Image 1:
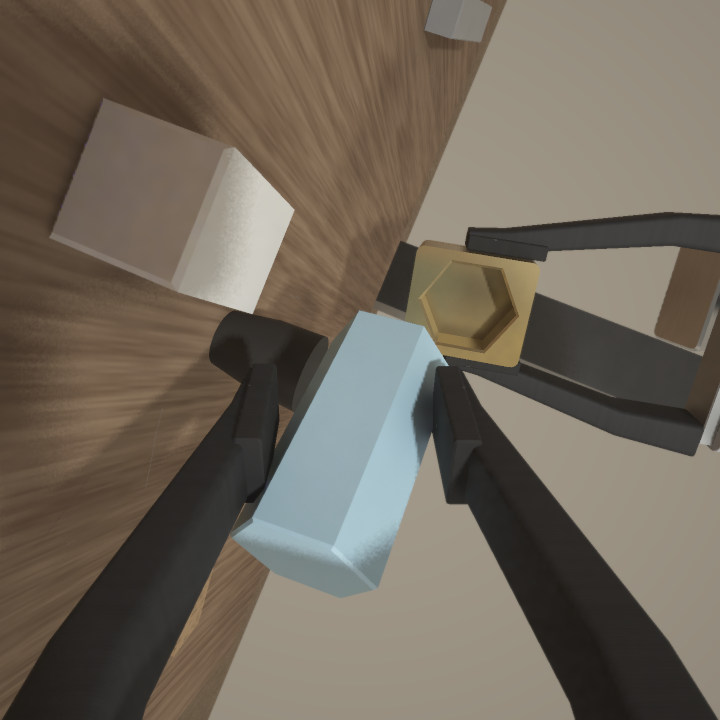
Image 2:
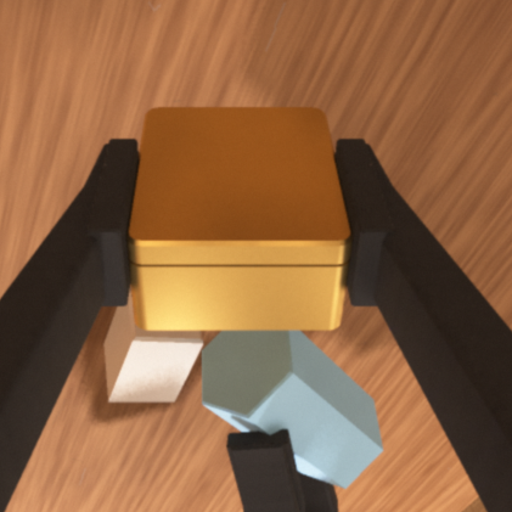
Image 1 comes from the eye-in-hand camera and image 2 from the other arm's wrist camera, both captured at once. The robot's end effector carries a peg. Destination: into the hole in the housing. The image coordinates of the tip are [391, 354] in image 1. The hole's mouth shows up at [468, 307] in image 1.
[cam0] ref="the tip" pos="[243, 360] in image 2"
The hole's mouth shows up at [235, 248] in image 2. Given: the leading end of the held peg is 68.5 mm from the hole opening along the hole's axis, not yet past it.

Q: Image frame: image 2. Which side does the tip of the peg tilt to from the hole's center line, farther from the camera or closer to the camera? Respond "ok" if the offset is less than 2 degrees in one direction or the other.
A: closer
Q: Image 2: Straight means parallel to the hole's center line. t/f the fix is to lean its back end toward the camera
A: true
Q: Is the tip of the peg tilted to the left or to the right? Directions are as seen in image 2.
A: The tip is tilted to the left.
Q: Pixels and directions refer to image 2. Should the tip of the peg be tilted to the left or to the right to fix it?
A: The tip should be tilted to the right.
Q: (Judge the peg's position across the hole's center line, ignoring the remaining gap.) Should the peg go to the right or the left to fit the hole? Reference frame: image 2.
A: It should go to the left.
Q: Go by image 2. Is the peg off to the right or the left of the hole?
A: It's off to the right.
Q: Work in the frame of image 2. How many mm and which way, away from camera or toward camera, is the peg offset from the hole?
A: 22.5 mm away from the camera.
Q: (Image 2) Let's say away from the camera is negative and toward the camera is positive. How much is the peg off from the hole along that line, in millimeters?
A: -22.5 mm
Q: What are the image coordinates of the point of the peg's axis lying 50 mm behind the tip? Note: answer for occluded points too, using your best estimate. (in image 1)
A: [327, 499]
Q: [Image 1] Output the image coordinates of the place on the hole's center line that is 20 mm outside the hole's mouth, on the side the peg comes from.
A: [468, 318]
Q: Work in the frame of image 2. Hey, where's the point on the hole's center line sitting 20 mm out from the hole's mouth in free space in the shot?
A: [234, 307]
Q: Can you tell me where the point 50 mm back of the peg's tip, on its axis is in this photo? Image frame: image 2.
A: [317, 419]
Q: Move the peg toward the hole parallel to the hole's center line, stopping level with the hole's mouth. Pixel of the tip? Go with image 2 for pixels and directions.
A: [248, 188]
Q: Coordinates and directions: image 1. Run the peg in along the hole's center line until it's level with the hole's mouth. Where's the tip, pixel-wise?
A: [411, 306]
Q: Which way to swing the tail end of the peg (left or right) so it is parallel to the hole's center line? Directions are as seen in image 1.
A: right
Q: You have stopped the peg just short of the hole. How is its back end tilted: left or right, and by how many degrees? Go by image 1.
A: Left, 12°
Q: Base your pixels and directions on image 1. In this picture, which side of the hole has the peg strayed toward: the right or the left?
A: It has strayed toward the left.
